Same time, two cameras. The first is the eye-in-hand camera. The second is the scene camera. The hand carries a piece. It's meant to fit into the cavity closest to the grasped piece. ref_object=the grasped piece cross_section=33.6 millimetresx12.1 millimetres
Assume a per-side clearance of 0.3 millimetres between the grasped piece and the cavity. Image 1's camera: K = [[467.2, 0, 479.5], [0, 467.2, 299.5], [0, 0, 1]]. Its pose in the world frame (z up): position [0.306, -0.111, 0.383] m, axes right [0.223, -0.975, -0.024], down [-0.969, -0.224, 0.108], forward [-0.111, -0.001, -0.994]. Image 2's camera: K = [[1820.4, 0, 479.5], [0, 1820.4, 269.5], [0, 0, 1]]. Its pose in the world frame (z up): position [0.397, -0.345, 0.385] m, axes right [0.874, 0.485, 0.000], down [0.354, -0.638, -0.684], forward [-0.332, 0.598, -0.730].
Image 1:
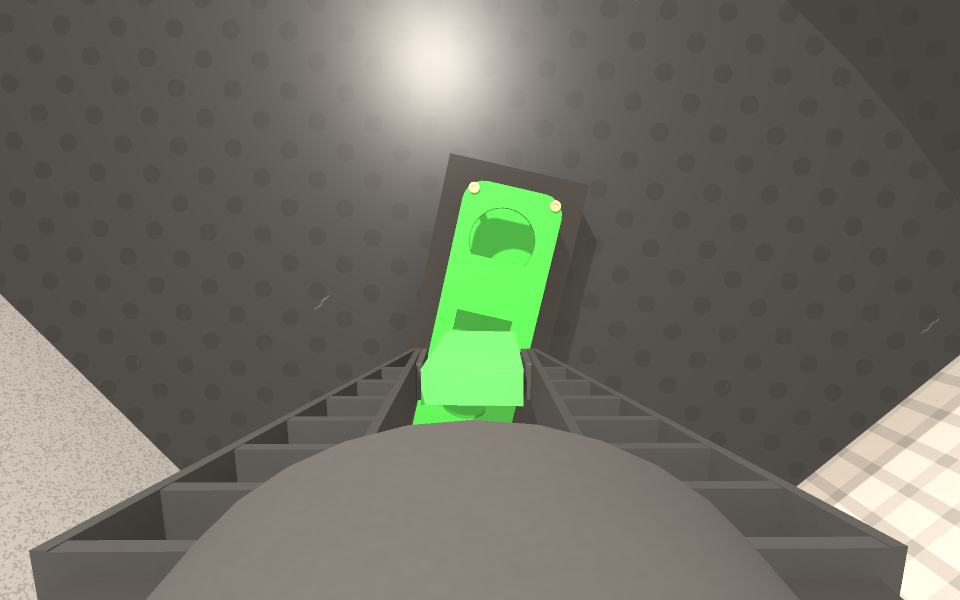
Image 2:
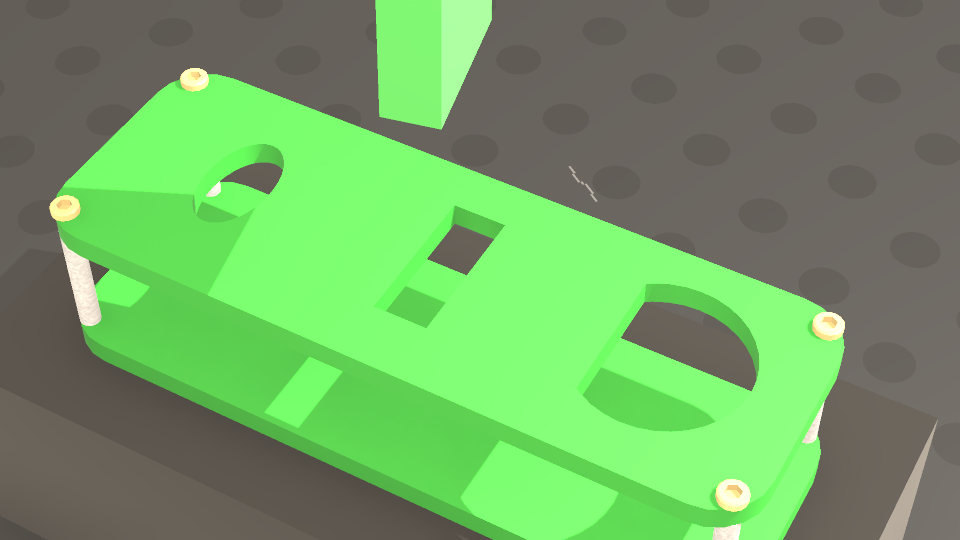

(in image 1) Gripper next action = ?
Twist the piece 13° clockwise, as seen from its tail end. Then push it straight in.

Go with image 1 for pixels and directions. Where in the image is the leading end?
(480, 343)

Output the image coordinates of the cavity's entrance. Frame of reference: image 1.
(482, 325)

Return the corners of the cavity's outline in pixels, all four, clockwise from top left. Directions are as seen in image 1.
(457, 308), (512, 321), (507, 341), (452, 329)

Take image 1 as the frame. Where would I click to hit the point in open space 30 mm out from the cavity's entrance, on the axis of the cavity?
(481, 334)

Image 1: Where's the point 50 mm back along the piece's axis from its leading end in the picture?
(475, 367)

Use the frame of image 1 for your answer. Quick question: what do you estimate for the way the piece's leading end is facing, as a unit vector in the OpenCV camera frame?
[0.04, -0.10, 0.99]

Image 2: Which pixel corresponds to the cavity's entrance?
(440, 264)

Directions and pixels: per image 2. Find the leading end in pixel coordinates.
(436, 67)

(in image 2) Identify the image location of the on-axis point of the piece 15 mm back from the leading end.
(436, 5)

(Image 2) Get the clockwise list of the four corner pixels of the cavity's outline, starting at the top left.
(454, 205), (505, 225), (426, 328), (373, 306)

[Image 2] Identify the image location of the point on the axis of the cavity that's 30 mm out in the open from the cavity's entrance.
(438, 162)

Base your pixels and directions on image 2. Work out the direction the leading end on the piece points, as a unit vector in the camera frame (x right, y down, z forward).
[-0.01, 0.69, 0.72]

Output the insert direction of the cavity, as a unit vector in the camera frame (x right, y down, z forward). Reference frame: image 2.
[0.00, 0.68, 0.73]

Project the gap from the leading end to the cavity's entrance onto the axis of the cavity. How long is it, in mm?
55 mm

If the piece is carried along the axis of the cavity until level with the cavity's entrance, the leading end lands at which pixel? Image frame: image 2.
(441, 264)

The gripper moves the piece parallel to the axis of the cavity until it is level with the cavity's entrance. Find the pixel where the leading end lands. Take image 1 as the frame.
(482, 325)

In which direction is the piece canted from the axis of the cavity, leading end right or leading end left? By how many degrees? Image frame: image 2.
Left, 1°

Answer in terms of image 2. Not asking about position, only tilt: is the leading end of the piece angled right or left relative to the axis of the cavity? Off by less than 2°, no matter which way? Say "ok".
ok
